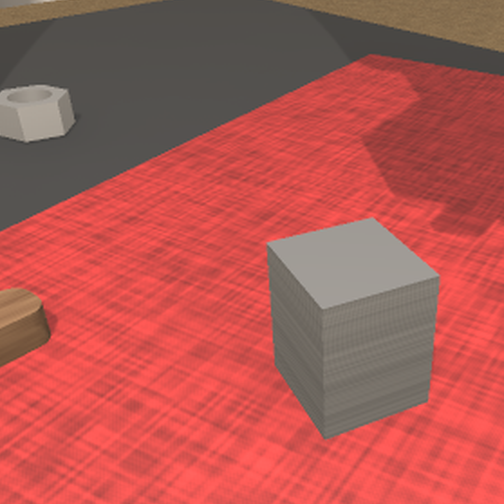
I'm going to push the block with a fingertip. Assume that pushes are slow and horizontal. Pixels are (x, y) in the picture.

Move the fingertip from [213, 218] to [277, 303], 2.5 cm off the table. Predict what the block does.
It slides, and turns counterclockwise by about 20° (seen from above).
